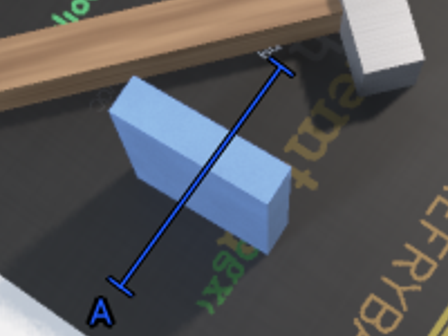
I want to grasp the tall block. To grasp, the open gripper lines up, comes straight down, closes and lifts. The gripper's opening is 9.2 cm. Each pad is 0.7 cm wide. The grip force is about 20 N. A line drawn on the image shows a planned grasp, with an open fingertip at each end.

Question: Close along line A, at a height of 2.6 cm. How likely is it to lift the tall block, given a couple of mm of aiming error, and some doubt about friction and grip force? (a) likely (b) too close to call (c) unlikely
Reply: a
